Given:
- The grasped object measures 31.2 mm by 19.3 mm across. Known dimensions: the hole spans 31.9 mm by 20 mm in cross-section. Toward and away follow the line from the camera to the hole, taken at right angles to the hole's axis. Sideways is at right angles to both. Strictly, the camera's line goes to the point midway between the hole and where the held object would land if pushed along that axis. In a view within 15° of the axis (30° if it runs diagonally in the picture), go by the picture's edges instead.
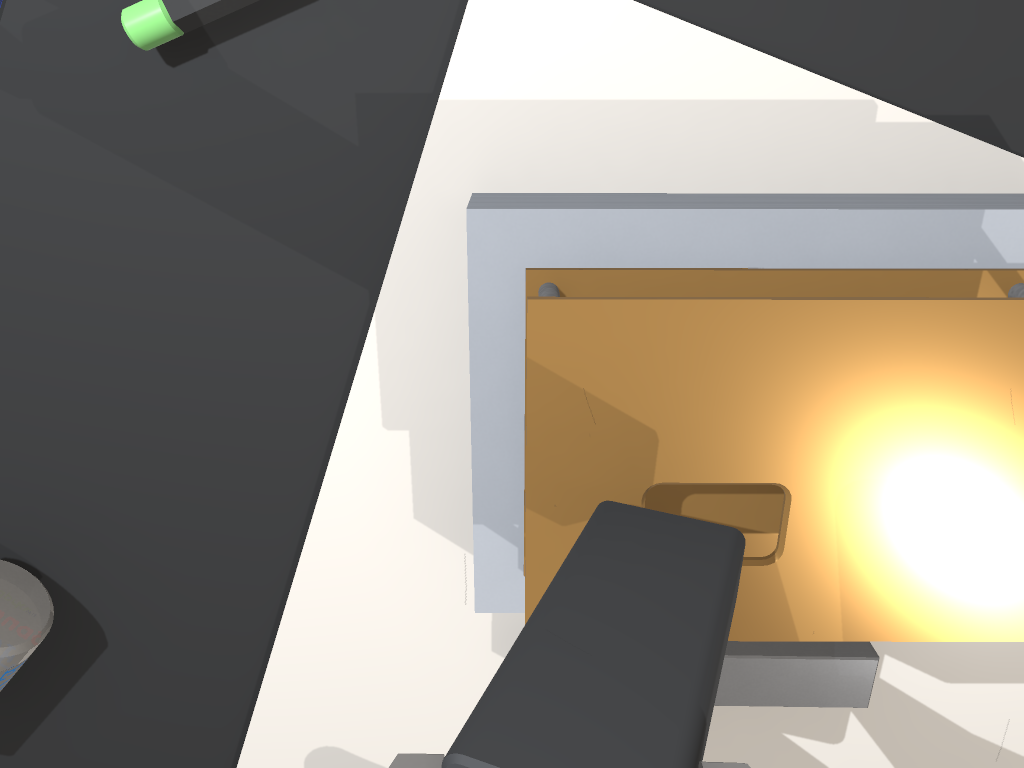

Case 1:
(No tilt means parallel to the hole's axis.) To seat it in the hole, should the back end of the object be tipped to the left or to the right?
right
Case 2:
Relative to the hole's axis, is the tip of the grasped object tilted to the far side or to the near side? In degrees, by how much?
Far side, 10.2°
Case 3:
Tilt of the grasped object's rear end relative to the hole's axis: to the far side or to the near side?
Near side
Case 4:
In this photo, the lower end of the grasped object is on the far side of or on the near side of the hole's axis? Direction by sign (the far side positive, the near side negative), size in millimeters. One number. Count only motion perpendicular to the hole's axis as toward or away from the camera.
-7.4
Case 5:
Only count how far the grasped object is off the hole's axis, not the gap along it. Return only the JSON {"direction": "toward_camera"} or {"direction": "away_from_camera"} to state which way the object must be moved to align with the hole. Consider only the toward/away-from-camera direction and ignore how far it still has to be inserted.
{"direction": "away_from_camera"}
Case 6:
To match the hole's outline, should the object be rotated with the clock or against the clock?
against
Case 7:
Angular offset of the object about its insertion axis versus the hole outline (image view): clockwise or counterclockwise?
clockwise
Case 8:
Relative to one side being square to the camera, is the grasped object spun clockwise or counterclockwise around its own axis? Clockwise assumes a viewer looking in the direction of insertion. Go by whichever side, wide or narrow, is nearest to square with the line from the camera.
Counterclockwise
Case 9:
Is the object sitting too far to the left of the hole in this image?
Yes
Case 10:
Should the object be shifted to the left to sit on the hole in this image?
No
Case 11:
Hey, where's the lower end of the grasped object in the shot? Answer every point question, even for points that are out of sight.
(665,551)
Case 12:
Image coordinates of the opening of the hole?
(713,525)
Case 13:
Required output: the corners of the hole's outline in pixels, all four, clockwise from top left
(647,486), (788,486), (777,562), (641,561)
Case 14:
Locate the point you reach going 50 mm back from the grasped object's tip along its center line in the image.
(602,712)
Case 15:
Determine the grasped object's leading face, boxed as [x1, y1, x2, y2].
[595, 500, 743, 604]
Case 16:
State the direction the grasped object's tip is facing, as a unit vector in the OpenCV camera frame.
[0.37, -0.31, 0.88]
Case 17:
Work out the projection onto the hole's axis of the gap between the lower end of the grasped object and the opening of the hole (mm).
14.4 mm
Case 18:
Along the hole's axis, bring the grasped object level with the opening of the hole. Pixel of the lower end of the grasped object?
(654,516)
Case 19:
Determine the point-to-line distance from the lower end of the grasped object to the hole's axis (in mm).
14.0 mm
